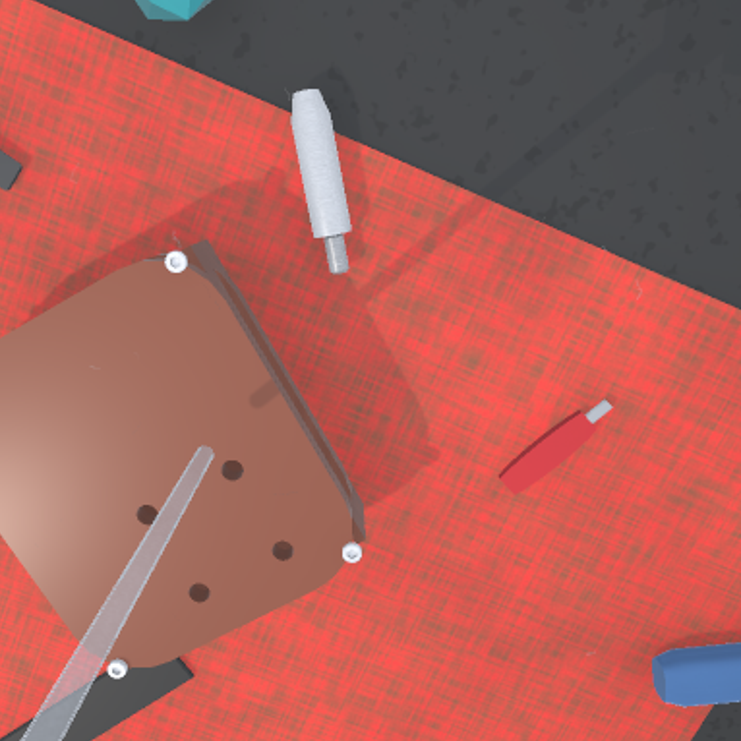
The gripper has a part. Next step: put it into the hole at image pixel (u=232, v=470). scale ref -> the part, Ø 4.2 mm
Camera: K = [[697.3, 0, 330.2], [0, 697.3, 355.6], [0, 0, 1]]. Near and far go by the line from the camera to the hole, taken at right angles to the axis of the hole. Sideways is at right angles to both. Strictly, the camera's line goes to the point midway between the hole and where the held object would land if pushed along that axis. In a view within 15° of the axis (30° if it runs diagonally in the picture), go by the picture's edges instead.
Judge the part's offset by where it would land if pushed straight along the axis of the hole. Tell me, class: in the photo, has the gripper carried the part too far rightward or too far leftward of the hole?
It has carried it too far leftward.

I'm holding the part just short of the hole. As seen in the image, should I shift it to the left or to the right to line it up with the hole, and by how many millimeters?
To the right, 8 mm

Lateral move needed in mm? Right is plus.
8 mm

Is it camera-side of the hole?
Yes.

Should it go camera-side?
No.

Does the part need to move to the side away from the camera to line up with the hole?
Yes

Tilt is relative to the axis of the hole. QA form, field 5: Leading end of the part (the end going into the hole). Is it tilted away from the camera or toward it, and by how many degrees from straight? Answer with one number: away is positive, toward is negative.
-1.6°

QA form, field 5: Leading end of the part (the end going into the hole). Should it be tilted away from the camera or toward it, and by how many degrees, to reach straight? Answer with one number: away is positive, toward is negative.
1.6°

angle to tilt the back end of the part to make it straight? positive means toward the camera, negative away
+1.6°
